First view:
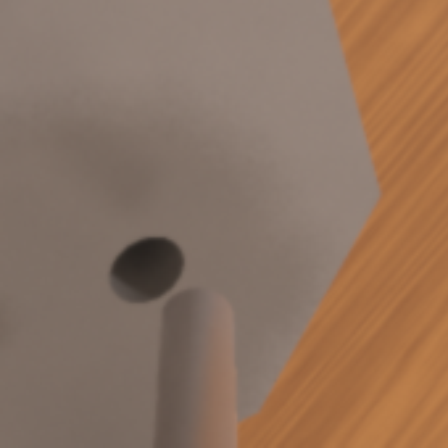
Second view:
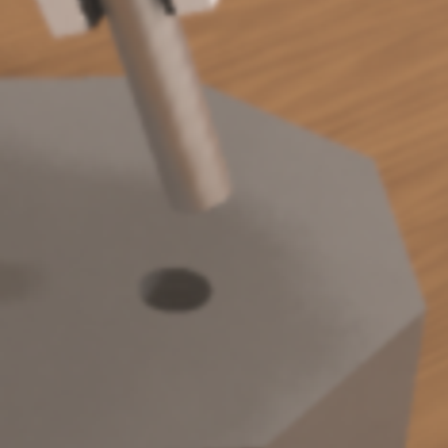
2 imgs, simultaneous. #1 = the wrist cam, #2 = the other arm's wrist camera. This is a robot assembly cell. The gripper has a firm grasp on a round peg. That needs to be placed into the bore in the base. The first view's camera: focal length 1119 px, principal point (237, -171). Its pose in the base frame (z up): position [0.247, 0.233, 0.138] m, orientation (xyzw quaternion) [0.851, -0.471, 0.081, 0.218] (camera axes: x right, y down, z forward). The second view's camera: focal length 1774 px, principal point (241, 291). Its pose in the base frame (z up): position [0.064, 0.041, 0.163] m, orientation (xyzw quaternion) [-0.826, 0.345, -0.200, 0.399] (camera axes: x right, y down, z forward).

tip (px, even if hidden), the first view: (197, 315)
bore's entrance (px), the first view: (147, 270)
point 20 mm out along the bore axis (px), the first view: (200, 397)
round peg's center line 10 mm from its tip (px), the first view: (196, 386)
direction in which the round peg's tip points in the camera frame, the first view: [-0.02, -0.29, 0.96]
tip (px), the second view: (201, 198)
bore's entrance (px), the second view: (174, 289)
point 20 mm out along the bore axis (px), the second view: (180, 150)
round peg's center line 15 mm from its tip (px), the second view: (165, 87)
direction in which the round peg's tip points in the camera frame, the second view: [0.26, 0.81, 0.52]
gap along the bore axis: 11.9 mm
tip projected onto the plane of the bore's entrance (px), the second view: (197, 278)
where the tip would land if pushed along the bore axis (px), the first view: (165, 246)
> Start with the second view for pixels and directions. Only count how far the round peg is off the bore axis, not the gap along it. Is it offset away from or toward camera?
Away
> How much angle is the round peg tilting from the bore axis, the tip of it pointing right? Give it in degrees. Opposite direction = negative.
+18
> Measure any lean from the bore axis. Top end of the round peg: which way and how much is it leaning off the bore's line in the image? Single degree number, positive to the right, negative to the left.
-18°
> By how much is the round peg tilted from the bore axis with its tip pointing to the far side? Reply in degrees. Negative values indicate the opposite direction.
-4
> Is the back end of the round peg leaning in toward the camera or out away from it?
away
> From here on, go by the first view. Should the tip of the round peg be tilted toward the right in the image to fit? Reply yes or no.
no
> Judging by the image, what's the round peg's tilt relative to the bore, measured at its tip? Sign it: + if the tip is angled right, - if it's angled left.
17°
